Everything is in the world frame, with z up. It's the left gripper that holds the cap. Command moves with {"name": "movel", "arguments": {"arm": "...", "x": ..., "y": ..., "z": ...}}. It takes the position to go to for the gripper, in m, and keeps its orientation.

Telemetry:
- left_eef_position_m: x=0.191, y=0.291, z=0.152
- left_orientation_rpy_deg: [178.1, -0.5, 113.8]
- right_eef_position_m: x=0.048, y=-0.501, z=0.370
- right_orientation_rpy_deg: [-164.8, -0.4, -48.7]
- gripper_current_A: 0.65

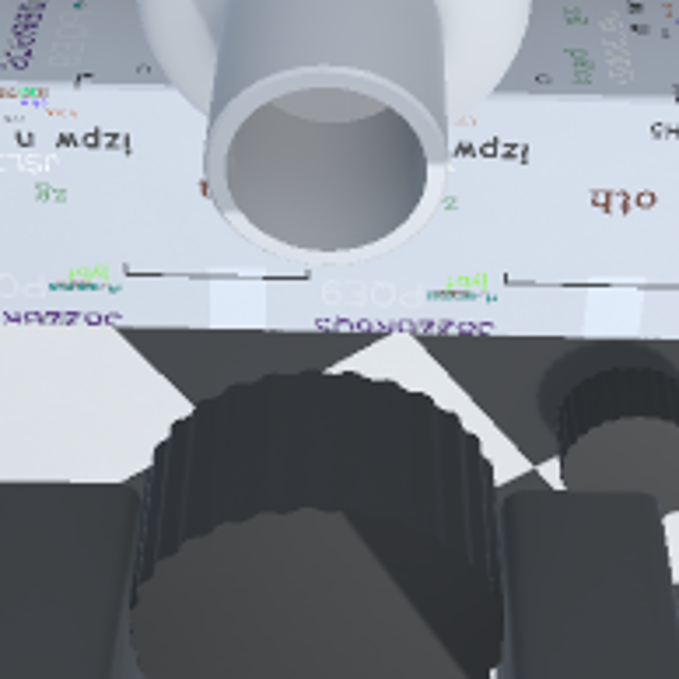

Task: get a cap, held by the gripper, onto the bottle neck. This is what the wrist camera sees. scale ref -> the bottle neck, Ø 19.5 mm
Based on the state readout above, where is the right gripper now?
x=0.048, y=-0.501, z=0.370
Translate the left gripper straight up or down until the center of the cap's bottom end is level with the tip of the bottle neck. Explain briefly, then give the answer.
Now at x=0.191, y=0.291, z=0.152
Move by x=0.000, y=0.000, z=-0.025
x: 0.191 + 0.000 = 0.191
y: 0.291 + 0.000 = 0.291
z: 0.152 - 0.025 = 0.127
Final answer: {"name": "movel", "arguments": {"arm": "left", "x": 0.191, "y": 0.291, "z": 0.127}}
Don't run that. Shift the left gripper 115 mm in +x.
{"name": "movel", "arguments": {"arm": "left", "x": 0.306, "y": 0.291, "z": 0.152}}
